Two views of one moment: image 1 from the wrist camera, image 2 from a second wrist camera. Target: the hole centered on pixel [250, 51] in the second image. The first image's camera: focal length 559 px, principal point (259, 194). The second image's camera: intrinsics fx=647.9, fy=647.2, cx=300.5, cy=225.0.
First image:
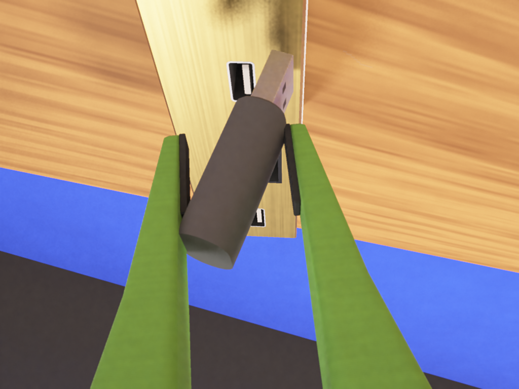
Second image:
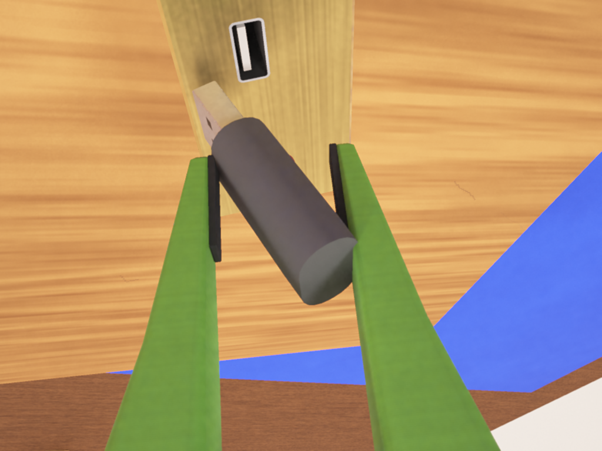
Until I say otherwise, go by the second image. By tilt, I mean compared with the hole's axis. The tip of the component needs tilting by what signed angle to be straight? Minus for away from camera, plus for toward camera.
+3°
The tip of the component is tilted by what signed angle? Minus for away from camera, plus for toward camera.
-3°
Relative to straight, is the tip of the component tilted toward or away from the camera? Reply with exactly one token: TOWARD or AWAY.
AWAY
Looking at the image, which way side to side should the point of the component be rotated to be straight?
Right
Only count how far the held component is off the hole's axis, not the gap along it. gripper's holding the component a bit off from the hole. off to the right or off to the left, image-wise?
to the left
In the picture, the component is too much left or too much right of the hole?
Too much left
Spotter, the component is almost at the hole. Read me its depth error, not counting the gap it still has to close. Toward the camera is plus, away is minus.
-7.7 mm
